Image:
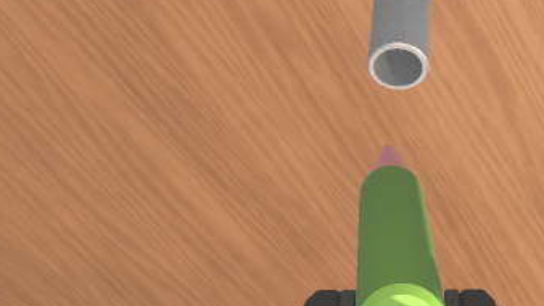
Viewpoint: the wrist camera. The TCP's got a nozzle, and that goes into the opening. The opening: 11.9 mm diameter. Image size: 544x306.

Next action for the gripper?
Swing the nozzle's tail end 33 deg further from the camera, pivoting on its tip. Shift the nozzle 1.2 mm to the right and 3.5 mm further from the camera. Then slide it straight in.
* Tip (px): (387, 149)
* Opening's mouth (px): (398, 67)
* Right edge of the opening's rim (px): (422, 69)
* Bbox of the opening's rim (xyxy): [373, 48, 422, 86]
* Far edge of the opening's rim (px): (396, 86)
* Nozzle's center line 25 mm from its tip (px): (389, 178)
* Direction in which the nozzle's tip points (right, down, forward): [-0.05, -0.08, 1.00]
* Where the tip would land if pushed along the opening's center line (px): (393, 56)
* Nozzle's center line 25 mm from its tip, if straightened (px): (381, 241)
